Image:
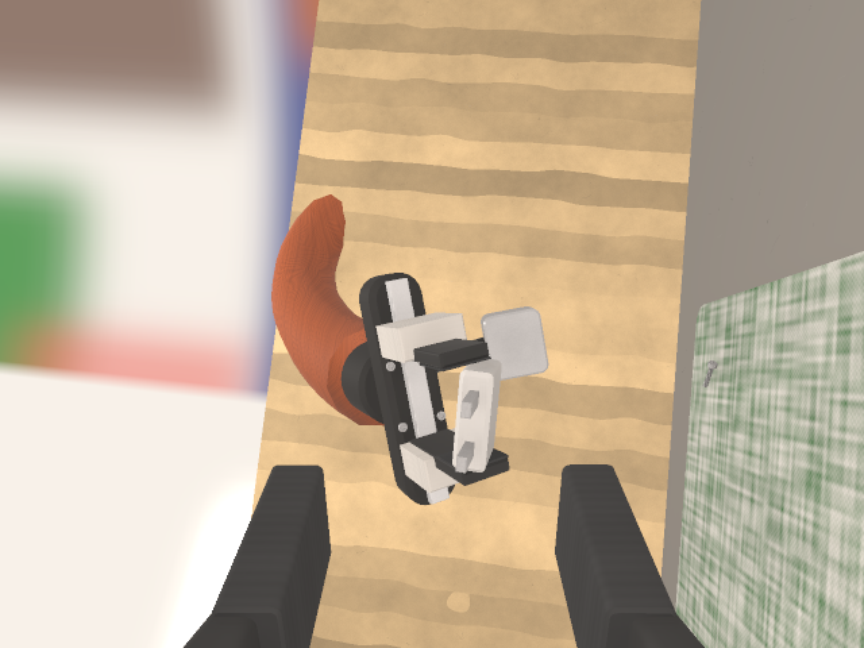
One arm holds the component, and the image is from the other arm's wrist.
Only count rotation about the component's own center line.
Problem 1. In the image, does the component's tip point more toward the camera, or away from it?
Toward

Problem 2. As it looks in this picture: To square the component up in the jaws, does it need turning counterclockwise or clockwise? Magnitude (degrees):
15° counterclockwise
